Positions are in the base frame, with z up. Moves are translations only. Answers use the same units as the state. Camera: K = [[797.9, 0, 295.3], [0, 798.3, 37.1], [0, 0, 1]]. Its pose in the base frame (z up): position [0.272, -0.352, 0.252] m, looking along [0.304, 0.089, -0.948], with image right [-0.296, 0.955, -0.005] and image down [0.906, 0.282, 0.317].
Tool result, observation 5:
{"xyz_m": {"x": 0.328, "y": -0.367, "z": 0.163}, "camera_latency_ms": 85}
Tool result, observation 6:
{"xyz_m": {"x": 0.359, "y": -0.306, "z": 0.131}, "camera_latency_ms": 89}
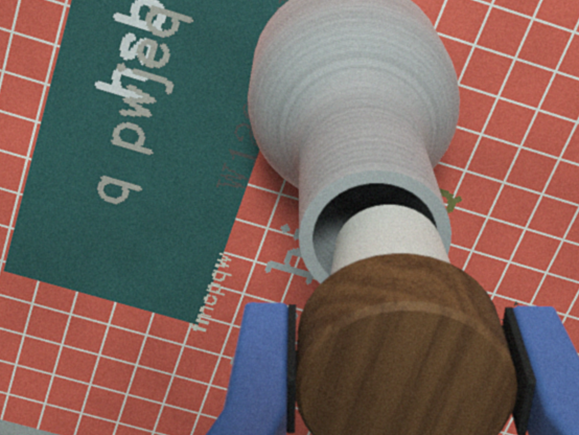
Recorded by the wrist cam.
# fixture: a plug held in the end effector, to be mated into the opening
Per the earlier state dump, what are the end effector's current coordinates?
{"x": 0.359, "y": -0.306, "z": 0.131}

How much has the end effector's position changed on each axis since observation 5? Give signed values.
{"x": 0.031, "y": 0.061, "z": -0.032}

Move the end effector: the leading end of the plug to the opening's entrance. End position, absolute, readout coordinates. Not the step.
{"x": 0.359, "y": -0.309, "z": 0.128}

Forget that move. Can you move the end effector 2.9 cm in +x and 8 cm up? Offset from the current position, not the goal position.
{"x": 0.029, "y": 0.000, "z": 0.080}

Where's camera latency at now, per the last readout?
89 ms
